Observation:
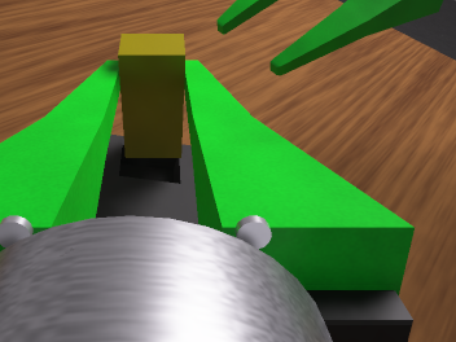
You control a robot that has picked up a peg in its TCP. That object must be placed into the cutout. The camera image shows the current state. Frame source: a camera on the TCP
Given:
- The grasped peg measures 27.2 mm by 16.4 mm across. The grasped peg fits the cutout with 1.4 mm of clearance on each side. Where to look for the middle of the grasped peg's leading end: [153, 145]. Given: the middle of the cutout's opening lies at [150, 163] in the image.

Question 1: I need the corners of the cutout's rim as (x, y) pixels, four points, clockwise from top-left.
[122, 144], [179, 152], [180, 183], [118, 175]

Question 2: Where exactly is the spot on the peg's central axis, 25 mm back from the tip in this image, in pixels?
[153, 107]

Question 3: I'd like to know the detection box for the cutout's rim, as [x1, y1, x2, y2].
[118, 144, 180, 183]

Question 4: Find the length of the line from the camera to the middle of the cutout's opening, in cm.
20.6 cm

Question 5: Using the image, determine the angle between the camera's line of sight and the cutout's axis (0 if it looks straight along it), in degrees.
40.3 degrees

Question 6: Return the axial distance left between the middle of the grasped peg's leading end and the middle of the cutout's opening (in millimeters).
7.3 mm

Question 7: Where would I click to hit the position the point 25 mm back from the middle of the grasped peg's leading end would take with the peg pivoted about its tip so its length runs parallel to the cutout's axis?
[163, 109]

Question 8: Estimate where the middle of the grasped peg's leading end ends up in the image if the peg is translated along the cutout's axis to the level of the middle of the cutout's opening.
[151, 154]

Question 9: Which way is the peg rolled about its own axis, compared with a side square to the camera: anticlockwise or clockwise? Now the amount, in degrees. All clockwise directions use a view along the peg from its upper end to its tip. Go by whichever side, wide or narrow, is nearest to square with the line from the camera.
Clockwise, 1.6 degrees

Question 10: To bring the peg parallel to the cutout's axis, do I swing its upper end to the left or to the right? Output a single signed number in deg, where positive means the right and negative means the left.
11.3

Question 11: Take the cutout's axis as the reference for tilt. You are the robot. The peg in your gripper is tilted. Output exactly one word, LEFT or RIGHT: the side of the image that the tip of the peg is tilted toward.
RIGHT

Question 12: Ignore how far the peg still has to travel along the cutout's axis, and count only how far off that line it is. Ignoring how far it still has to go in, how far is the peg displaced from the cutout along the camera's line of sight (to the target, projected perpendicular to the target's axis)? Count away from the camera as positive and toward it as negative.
+5.6 mm

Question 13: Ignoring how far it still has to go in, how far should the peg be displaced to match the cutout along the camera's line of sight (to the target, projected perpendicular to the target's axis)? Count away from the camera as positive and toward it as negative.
-5.6 mm
